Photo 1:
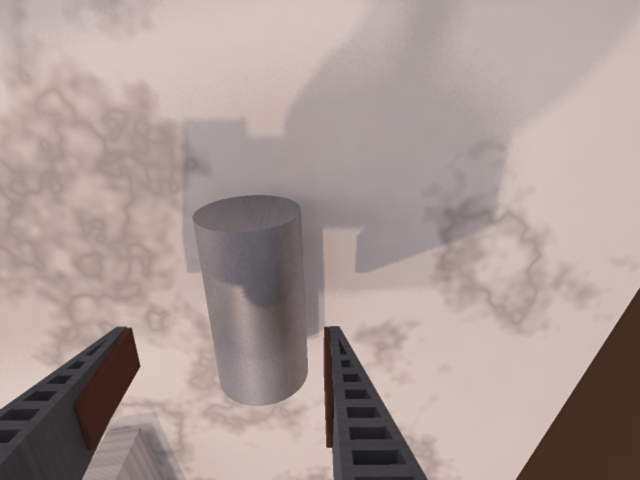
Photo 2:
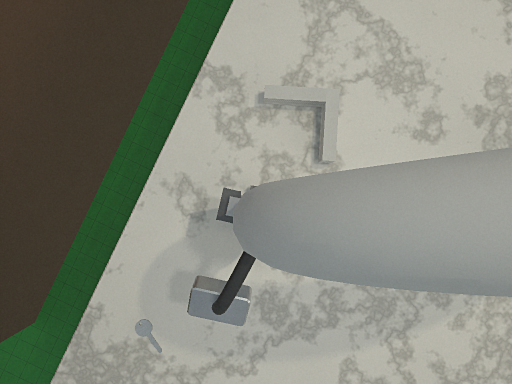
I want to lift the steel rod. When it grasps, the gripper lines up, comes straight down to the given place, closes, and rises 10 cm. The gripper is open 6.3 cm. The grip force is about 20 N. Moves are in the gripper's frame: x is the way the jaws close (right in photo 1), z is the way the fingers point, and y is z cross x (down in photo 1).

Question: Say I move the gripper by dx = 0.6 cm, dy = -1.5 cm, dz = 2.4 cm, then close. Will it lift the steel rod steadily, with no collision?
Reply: Yes

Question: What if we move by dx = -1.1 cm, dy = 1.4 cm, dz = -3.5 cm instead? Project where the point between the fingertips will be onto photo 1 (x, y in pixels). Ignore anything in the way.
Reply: (170, 471)

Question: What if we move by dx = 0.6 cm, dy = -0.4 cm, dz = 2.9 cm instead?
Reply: (258, 291)

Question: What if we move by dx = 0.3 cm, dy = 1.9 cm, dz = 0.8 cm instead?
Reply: (246, 373)

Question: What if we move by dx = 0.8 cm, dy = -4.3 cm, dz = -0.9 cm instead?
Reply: (240, 240)

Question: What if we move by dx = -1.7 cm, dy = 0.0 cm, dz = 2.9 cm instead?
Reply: (202, 300)

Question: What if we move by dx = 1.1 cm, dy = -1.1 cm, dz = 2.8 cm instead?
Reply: (268, 276)

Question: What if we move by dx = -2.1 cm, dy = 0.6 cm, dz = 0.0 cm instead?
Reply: (170, 359)

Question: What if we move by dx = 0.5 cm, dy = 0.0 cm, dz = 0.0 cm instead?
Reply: (245, 346)
